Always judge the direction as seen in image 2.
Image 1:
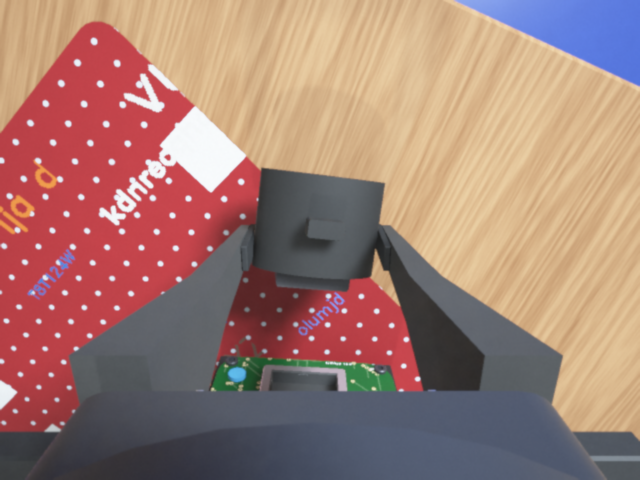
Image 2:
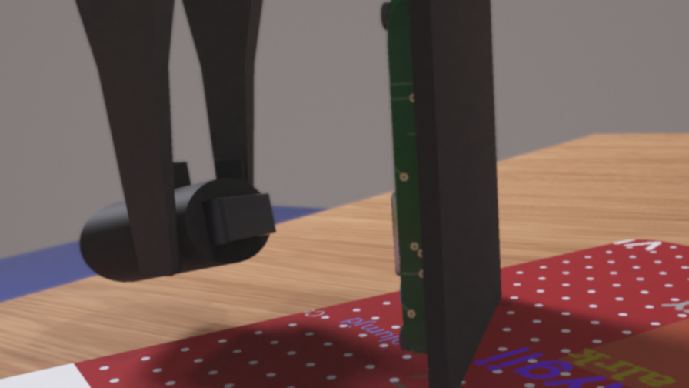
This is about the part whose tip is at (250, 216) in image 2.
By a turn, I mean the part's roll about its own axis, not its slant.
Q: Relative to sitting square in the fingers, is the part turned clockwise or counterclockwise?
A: Clockwise
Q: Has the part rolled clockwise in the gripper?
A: Yes
